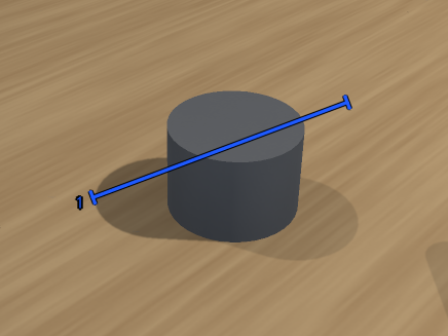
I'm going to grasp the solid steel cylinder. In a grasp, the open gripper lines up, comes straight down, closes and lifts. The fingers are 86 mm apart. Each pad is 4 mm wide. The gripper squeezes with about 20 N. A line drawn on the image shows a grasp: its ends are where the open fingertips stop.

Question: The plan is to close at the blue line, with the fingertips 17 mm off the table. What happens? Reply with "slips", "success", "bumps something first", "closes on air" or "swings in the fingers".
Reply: success
